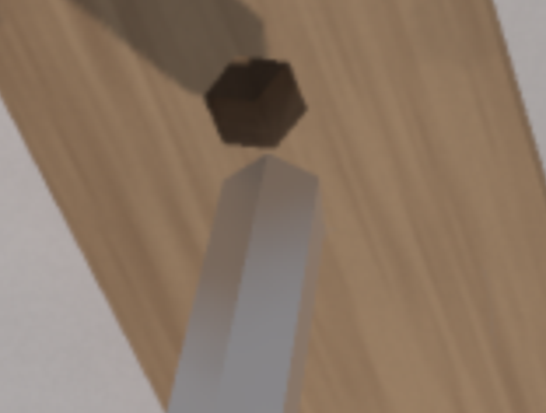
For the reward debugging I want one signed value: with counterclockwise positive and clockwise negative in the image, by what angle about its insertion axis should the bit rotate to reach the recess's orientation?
14°
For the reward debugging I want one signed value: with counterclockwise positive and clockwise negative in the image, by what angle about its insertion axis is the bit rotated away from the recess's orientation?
-14°
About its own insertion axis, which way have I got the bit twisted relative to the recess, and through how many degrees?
Clockwise, through 14 degrees.
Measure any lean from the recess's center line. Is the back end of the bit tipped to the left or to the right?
left
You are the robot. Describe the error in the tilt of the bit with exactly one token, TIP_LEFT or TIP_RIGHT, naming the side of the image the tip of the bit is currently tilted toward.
TIP_RIGHT
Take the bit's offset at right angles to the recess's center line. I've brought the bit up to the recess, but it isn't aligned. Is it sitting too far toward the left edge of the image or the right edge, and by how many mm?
The left edge, 2 mm
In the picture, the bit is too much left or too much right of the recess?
Too much left
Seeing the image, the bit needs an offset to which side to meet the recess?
The right
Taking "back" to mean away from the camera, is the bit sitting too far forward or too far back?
too far back
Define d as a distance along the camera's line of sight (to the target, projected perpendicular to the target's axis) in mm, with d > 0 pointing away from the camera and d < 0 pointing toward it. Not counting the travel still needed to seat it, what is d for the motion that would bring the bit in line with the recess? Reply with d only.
-1
